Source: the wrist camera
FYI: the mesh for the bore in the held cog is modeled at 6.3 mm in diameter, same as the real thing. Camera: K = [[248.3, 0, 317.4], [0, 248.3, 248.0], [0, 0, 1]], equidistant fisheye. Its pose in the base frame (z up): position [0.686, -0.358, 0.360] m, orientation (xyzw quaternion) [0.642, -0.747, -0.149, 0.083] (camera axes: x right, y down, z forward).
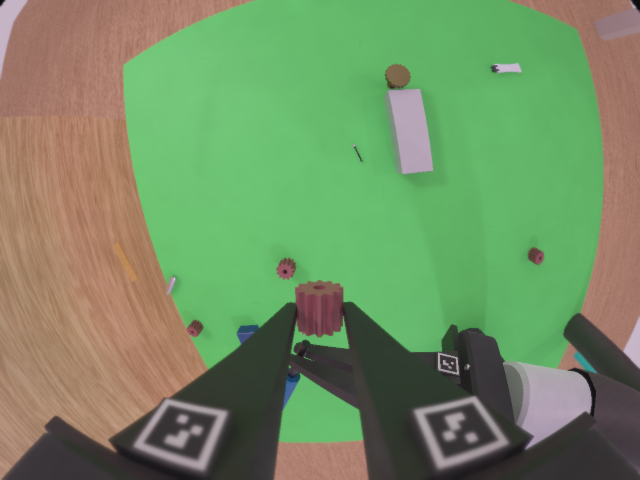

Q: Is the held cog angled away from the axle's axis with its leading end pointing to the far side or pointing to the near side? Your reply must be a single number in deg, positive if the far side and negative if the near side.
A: -13
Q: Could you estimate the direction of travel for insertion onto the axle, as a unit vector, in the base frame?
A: [-0.88, 0.46, -0.12]
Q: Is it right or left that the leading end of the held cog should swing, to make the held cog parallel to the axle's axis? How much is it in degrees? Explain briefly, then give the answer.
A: Leading end at [319, 326]
20 mm back along its center line: [319, 291]
If it were straight, that would be at [332, 298]
The difference has a component of 15.0 px left
At about 2.02 px/mm, that's 15.0 / 2.02 = 7.4 mm
Its back end leans asin(7.4 / 20) = 22° that way, so its leading end points right
Answer: 22° left
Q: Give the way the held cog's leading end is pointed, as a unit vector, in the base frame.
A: [-0.98, 0.14, 0.16]
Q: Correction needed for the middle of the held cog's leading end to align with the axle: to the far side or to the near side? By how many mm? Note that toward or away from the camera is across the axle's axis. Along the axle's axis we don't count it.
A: 0.6 mm to the far side
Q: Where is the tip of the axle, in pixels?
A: [306, 343]
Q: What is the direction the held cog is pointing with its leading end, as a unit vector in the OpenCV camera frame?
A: [0.01, 0.98, 0.18]
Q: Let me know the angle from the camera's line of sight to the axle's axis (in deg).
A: 42
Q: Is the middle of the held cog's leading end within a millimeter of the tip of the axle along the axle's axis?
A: No
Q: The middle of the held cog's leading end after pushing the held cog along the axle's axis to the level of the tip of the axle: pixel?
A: [310, 345]
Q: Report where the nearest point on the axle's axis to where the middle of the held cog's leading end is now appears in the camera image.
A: [315, 323]
